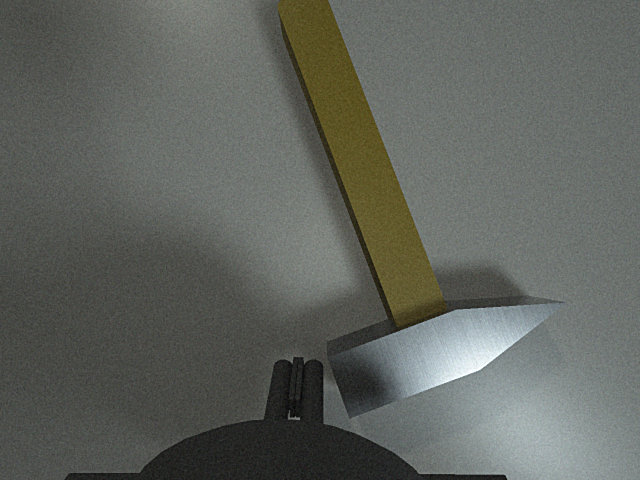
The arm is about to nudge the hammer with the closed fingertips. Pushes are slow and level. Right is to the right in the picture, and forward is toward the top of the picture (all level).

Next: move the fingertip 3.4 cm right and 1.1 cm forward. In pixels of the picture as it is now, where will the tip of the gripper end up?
[378, 340]

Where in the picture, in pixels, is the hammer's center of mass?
[414, 326]

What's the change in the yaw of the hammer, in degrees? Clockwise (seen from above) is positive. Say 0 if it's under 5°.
0

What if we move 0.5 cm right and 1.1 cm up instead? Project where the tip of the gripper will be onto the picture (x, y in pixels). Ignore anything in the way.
[309, 374]
